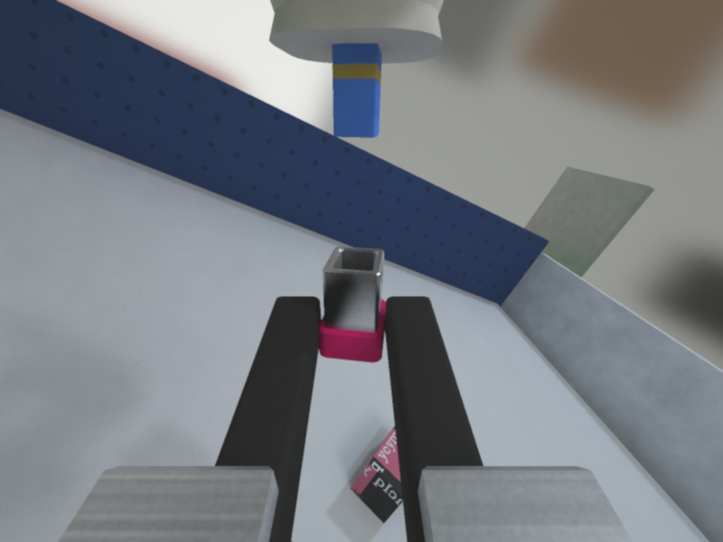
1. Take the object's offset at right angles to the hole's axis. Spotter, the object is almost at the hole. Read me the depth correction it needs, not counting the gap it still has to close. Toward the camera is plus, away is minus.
-1.8 mm
